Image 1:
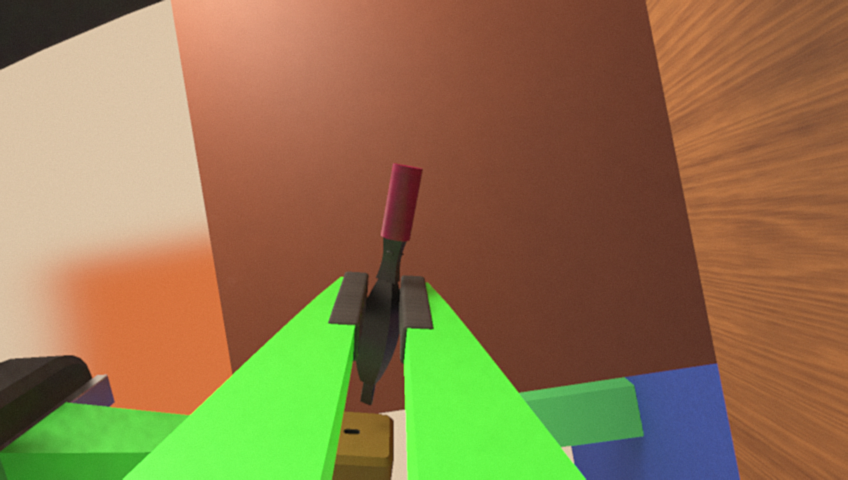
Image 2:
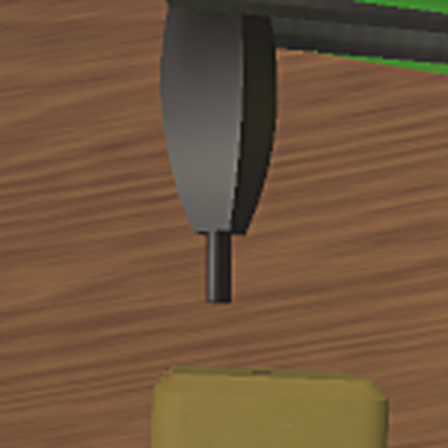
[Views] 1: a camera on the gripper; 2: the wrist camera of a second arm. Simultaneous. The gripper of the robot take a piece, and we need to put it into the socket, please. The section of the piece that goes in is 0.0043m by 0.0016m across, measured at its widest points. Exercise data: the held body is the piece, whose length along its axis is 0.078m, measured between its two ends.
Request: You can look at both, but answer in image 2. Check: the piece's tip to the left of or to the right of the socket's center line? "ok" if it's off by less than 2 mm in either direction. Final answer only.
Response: Left
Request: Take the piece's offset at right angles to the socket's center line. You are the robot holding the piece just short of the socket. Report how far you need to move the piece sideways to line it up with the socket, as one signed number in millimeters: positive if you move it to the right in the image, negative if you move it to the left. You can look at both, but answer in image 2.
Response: +5 mm
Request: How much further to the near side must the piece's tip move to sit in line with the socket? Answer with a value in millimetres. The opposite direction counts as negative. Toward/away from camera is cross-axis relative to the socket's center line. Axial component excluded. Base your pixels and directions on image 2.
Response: 3
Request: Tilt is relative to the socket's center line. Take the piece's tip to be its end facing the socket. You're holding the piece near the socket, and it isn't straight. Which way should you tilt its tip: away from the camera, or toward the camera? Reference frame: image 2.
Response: away
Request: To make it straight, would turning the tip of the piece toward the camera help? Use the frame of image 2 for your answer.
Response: No
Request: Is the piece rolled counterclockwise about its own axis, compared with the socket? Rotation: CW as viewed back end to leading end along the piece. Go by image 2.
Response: No
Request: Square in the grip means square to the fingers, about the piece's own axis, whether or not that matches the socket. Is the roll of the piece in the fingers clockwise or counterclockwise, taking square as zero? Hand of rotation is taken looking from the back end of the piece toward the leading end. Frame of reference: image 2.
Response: Clockwise
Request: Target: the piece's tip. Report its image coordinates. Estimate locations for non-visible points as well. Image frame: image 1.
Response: (366, 402)
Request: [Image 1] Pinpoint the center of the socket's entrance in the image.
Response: (351, 431)
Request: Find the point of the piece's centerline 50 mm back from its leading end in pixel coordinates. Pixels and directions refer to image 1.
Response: (392, 256)
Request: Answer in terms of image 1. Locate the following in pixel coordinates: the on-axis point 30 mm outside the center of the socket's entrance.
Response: (360, 345)
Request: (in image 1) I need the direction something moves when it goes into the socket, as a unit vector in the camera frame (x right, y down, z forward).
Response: [-0.12, 0.97, 0.21]
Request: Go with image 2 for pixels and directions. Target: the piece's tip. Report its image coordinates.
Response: (218, 303)
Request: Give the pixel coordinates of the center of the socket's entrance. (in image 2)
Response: (259, 371)
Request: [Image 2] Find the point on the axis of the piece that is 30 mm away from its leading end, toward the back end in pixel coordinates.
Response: (220, 41)
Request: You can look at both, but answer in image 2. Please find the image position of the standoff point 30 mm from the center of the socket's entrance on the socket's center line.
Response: (270, 101)
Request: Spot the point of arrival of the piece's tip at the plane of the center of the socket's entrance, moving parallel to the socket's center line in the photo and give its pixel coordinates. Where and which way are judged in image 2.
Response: (216, 368)
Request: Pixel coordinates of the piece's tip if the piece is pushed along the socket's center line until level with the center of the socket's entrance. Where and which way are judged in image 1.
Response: (363, 422)
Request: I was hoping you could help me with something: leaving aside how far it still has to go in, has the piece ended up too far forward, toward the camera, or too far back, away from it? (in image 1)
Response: back
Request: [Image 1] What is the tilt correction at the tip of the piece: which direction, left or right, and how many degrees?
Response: Right, 4°
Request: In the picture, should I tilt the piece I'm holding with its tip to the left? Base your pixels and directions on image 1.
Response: No
